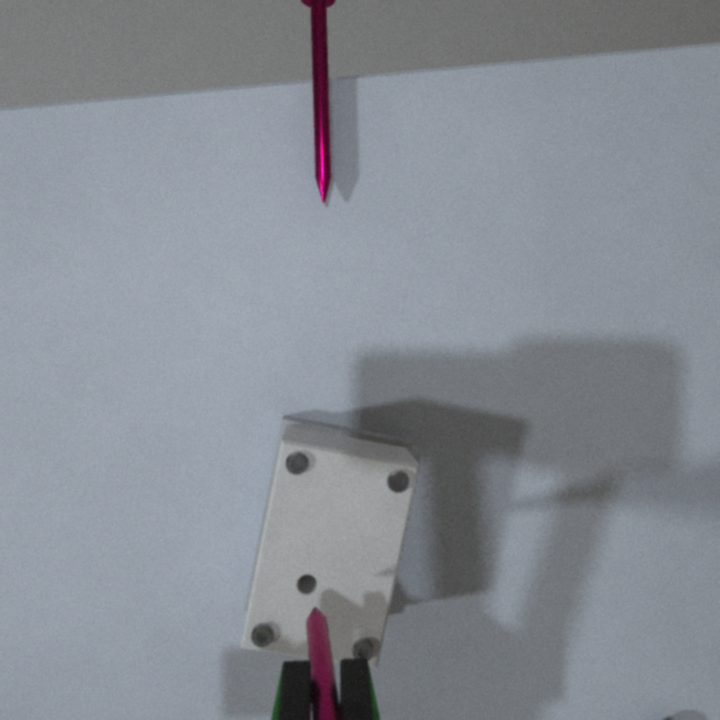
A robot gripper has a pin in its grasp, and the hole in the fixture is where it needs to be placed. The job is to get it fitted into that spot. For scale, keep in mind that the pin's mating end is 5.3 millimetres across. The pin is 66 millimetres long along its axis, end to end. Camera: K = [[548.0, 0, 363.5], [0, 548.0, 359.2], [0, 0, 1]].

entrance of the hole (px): [307, 584]
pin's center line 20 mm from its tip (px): [319, 648]
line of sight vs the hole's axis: 25°
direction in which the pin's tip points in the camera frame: [-0.14, 0.00, 0.99]
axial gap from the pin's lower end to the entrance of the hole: 13 mm
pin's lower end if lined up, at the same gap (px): [306, 607]
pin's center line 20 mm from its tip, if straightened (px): [314, 652]
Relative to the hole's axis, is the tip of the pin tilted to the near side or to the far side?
far side
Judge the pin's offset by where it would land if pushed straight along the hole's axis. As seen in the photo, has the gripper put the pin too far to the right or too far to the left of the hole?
It has put it too far to the right.
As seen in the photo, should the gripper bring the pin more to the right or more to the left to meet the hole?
It should bring it more to the left.
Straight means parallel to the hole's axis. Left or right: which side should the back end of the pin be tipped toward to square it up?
Left
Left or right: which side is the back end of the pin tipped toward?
Right
